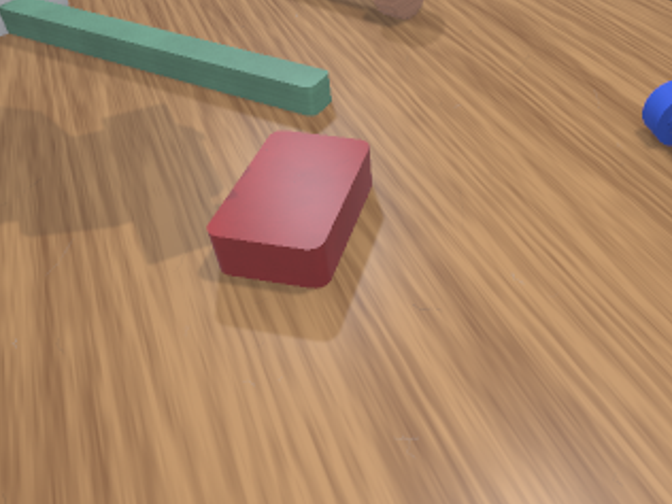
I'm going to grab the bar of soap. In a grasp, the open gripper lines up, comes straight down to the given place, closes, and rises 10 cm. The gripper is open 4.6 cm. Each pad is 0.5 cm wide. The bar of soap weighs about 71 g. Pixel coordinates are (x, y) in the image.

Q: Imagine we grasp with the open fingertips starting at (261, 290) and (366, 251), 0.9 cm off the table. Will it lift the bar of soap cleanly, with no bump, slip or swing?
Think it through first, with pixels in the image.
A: Way in: clear.
The fingers overlap it by 1.4 cm from their tips.
They only catch its edge, so the first finger pushes it aside.
Answer: No.
